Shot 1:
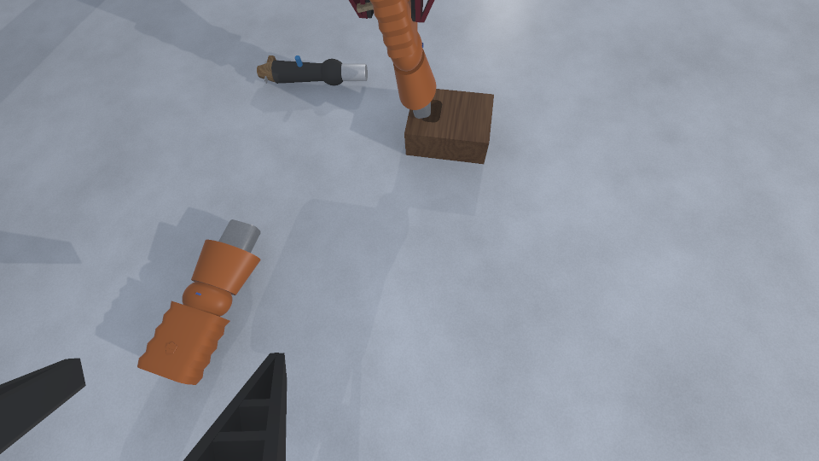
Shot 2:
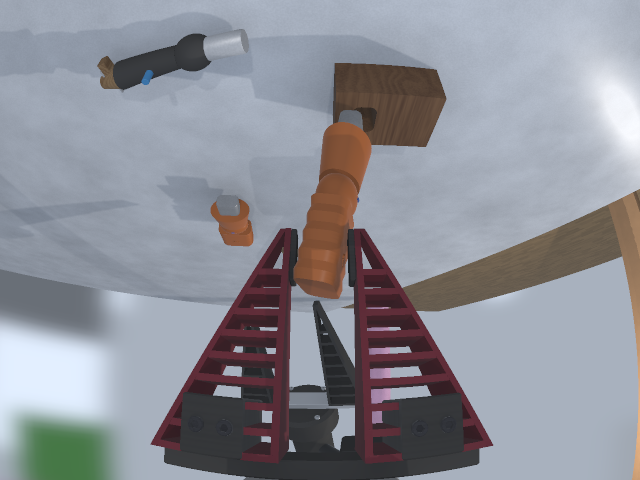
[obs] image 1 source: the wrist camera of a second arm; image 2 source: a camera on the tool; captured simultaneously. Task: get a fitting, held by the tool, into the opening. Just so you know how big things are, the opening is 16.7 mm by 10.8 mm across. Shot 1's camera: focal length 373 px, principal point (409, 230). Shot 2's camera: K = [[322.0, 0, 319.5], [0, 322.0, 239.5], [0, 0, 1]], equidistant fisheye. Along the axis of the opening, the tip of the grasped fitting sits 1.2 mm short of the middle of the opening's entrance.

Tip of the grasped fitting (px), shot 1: (422, 108)
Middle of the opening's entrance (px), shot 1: (431, 110)
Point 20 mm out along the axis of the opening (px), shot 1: (432, 83)
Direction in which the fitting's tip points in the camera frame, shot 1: [0.23, 0.44, 0.87]
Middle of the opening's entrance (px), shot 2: (363, 120)
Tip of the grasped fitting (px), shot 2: (352, 121)
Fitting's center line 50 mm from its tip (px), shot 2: (331, 221)
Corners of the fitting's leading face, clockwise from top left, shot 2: (340, 109), (361, 110), (363, 133), (343, 132)
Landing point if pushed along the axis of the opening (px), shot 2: (352, 119)
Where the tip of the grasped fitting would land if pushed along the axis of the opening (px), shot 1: (422, 109)

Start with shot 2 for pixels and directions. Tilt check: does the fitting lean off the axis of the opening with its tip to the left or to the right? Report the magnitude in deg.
Right, 11 degrees

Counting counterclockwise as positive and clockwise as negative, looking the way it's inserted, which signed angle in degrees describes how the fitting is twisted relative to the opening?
9°

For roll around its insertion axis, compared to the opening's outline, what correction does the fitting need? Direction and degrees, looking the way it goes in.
Clockwise 9°

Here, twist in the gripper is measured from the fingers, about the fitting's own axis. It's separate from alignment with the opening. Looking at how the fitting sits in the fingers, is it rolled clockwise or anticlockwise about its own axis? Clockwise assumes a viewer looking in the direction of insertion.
Anticlockwise

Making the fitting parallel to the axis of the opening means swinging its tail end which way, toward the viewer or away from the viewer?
Away

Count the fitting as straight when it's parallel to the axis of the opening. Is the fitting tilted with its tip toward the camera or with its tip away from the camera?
It's tilted 2° with its tip away from the camera.

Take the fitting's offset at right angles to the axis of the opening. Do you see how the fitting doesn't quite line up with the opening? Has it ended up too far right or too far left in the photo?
It's ended up too far left.

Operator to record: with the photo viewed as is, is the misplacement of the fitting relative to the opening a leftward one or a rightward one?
Leftward

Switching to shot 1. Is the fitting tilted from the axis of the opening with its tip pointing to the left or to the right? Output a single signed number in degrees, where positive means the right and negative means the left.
11

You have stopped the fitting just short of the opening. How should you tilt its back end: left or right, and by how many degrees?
Right, 11°
